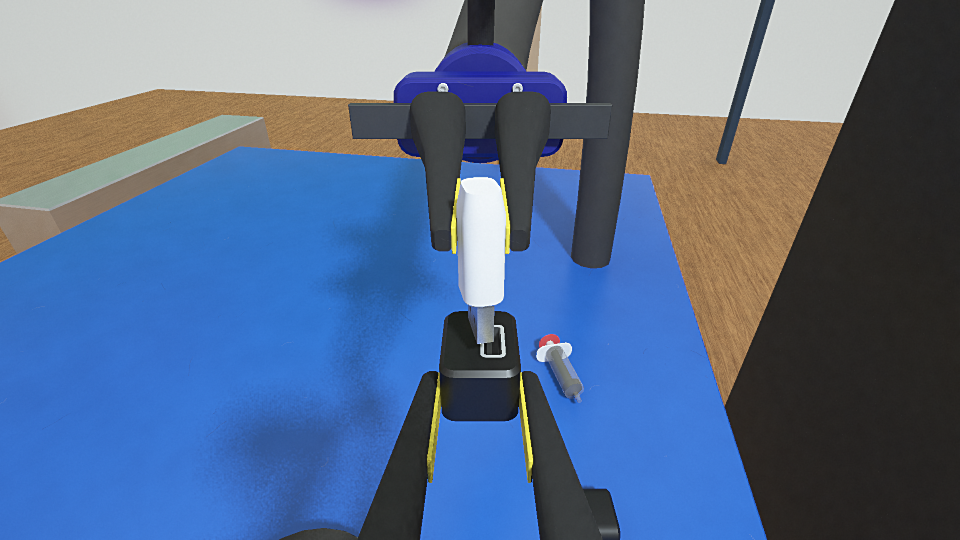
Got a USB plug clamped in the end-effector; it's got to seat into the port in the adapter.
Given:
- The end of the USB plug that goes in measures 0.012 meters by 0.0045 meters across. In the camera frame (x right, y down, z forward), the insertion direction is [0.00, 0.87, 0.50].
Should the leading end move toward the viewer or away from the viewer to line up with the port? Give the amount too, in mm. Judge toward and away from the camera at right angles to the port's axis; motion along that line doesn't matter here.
Away, 3.0 mm
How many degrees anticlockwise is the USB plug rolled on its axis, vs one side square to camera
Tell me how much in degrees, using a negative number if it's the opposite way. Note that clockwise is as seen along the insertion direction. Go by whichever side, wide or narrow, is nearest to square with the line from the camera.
13
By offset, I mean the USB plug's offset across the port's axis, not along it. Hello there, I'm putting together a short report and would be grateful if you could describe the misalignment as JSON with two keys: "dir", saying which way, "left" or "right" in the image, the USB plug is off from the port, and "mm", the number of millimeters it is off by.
{"dir": "left", "mm": 3.3}
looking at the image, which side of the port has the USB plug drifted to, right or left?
left
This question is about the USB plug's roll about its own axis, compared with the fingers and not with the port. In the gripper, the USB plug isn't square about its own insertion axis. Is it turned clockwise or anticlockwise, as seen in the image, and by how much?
anticlockwise, 12°
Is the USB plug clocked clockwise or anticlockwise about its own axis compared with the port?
Anticlockwise
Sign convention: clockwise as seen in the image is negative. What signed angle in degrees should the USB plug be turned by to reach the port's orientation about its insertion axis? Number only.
-12
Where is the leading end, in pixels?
[480, 329]
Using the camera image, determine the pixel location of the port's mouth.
[492, 340]
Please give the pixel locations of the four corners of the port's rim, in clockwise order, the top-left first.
[483, 327], [500, 327], [502, 354], [484, 354]
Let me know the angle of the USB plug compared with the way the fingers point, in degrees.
90 degrees
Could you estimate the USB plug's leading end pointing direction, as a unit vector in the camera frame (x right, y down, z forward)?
[0.00, 0.87, 0.50]
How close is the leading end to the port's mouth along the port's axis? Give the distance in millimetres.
6.0 mm
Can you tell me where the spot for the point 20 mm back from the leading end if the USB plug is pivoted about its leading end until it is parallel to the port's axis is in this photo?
[480, 265]
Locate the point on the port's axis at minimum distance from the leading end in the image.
[492, 323]
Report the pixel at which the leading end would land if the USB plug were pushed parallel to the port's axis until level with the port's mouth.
[480, 347]
